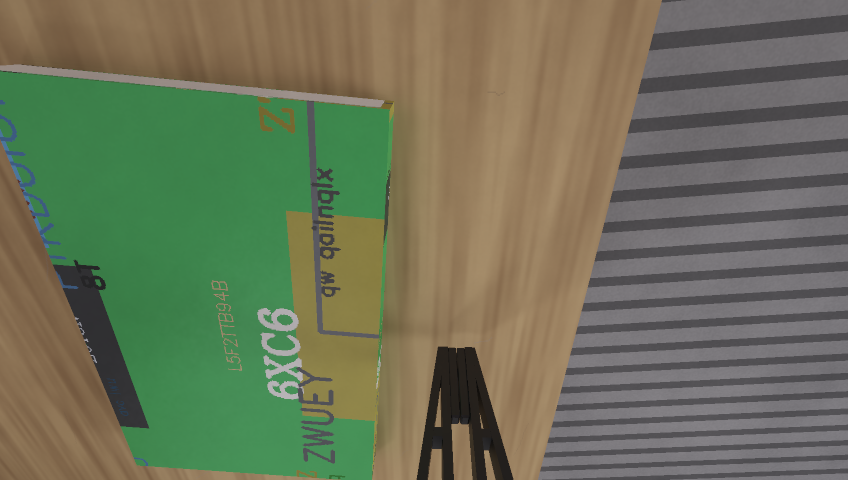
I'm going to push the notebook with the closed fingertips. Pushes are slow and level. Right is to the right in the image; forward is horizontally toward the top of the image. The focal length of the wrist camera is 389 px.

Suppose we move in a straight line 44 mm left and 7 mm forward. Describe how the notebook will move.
It slides along with almost no turn.

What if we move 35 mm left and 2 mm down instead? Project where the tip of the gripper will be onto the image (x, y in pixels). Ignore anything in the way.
(346, 345)

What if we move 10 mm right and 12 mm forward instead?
(491, 322)

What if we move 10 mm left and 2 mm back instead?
(424, 356)

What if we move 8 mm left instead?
(429, 350)
